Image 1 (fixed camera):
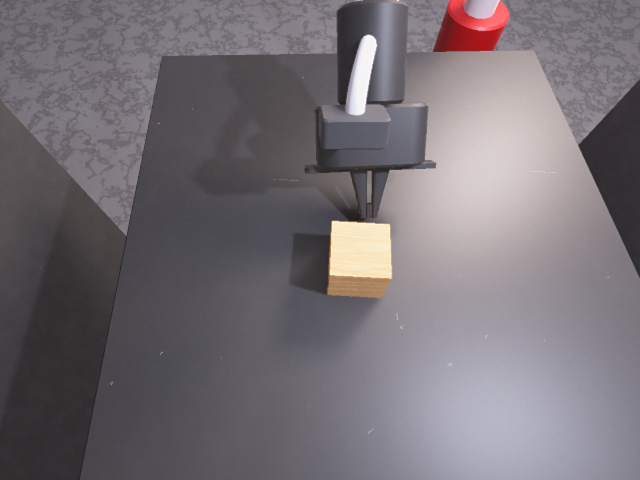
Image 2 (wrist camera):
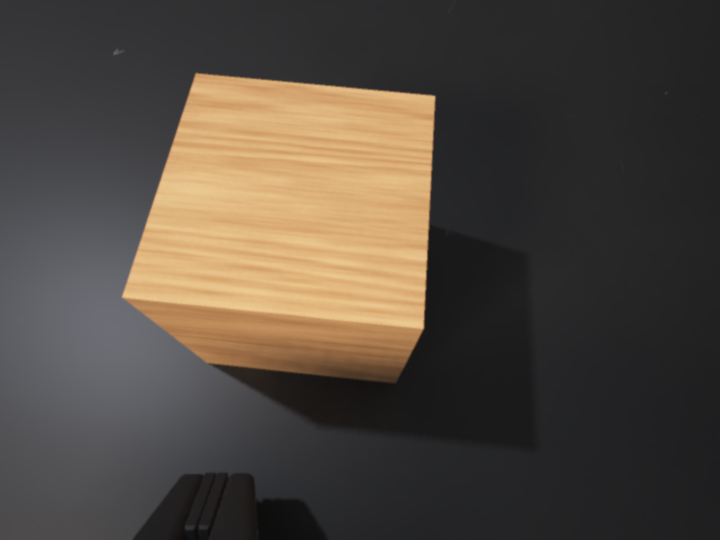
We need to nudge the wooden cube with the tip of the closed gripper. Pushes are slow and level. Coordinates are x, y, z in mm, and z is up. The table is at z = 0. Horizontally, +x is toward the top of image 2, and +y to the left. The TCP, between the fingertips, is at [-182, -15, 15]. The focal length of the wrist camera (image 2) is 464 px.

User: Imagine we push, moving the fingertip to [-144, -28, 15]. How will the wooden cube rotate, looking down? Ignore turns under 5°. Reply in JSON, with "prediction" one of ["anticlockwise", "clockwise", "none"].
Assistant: {"prediction": "none"}
